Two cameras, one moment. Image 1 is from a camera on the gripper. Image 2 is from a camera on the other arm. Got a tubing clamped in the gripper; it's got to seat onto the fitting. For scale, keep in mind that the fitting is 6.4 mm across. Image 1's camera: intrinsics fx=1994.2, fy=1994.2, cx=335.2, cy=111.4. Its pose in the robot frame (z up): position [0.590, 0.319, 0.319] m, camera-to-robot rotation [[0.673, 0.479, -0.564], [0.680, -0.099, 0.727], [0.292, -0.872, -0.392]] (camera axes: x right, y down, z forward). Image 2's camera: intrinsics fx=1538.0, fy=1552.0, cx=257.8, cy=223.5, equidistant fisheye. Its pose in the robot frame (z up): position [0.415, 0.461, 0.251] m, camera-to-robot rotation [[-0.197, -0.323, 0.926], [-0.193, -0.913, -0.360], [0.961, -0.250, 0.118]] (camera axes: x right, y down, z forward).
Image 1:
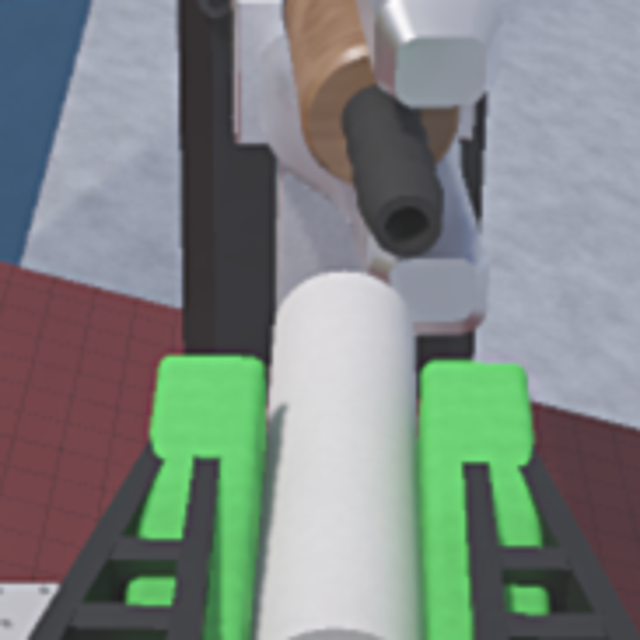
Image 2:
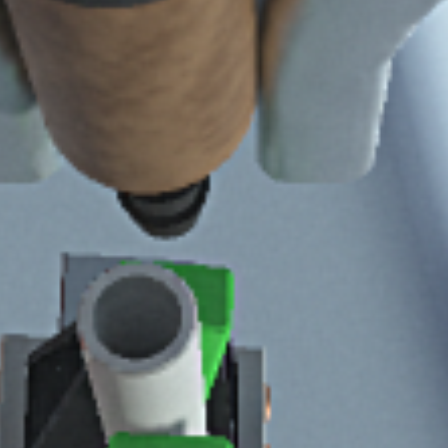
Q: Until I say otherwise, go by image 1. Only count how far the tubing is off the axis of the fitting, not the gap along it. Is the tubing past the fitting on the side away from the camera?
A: Yes
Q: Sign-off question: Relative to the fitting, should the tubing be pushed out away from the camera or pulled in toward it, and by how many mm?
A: In toward the camera, 1.5 mm
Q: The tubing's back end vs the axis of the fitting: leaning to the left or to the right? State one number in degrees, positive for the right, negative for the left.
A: -5
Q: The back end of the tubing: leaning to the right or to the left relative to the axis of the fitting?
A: left
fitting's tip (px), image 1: [407, 226]
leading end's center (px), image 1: [344, 330]
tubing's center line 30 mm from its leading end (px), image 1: [338, 620]
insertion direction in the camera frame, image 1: [-0.08, -0.41, 0.91]
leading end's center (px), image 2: [136, 317]
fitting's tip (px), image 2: [166, 205]
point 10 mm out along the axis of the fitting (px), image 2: [173, 251]
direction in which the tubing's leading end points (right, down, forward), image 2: [0.01, -0.43, -0.90]
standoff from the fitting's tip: 9.7 mm
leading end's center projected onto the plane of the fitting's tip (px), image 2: [126, 277]
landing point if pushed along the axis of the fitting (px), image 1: [332, 261]
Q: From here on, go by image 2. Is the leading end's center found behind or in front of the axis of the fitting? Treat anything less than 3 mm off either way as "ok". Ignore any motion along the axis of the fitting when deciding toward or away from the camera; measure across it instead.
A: in front
